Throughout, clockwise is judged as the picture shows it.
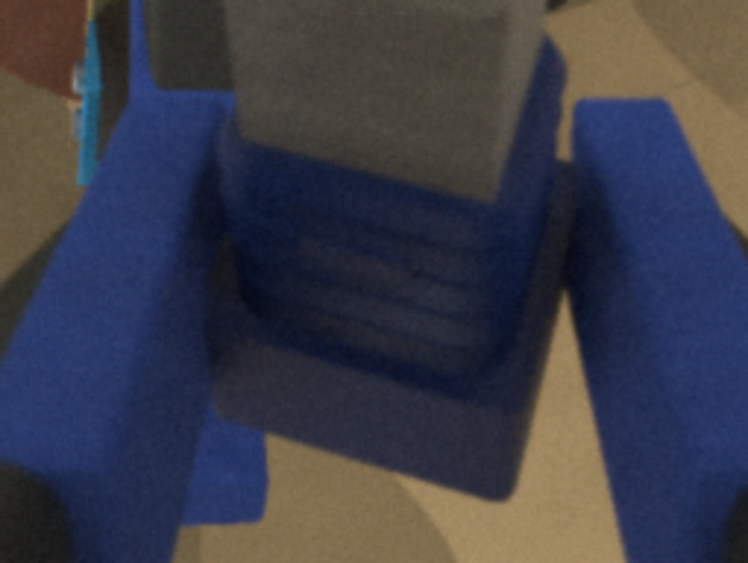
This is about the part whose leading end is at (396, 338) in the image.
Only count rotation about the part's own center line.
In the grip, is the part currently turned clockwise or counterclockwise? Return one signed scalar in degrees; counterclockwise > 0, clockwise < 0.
-17
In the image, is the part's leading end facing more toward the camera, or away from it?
away
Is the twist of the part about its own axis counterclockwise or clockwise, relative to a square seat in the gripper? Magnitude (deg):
17° clockwise
